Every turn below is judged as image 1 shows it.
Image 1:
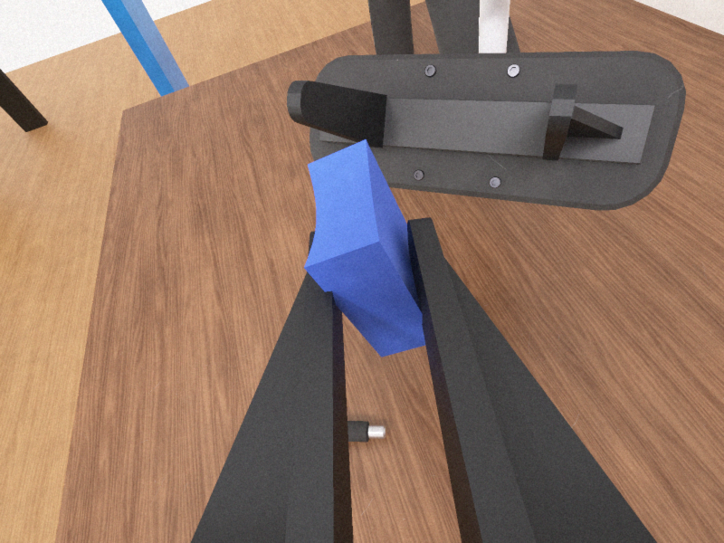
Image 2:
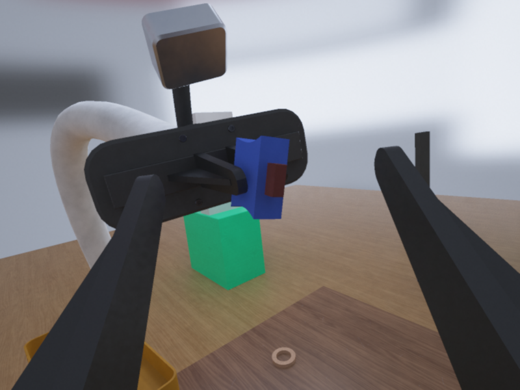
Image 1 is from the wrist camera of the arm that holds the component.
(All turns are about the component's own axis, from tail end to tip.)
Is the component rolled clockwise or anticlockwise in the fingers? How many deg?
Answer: Anticlockwise, 17.9°

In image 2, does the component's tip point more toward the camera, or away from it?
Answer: Toward
